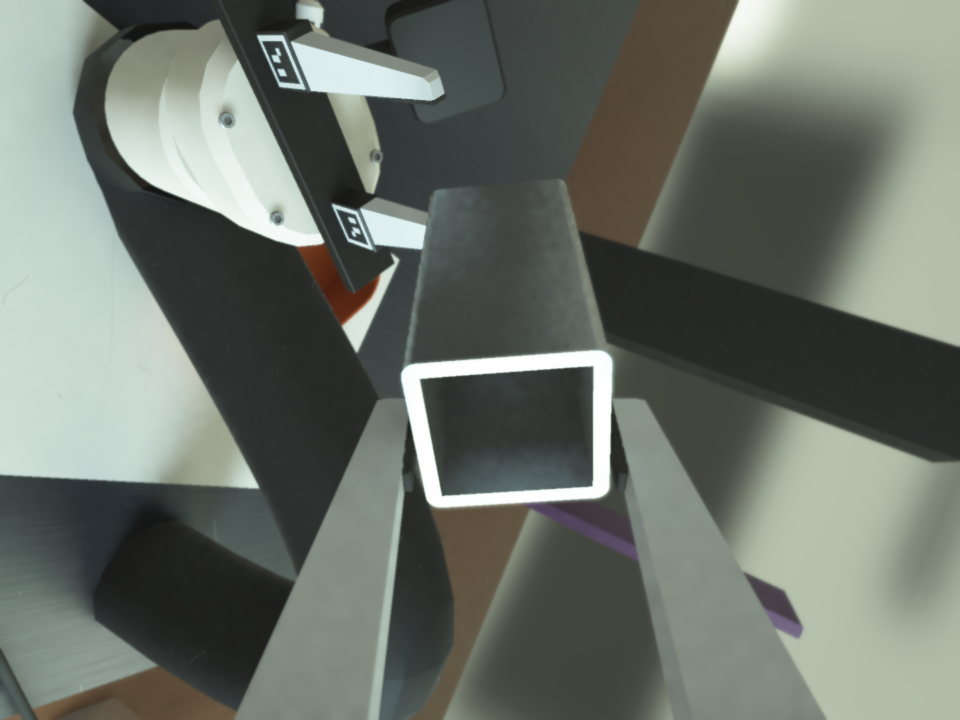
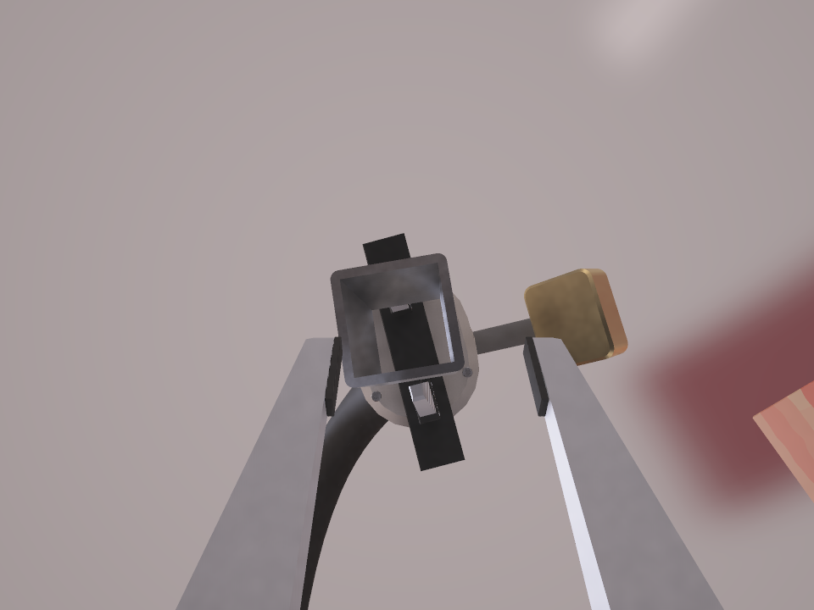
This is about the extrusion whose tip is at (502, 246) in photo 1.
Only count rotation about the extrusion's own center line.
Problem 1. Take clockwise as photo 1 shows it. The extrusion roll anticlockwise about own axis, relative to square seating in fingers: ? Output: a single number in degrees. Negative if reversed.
6

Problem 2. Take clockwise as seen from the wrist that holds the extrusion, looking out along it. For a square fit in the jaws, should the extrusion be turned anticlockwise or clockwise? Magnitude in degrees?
Clockwise, 6°

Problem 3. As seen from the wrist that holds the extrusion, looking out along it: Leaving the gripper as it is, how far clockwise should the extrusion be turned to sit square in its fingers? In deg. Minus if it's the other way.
6

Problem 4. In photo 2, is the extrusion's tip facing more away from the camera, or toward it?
Toward

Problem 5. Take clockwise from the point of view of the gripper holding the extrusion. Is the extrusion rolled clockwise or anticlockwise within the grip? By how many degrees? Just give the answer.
Anticlockwise, 6°
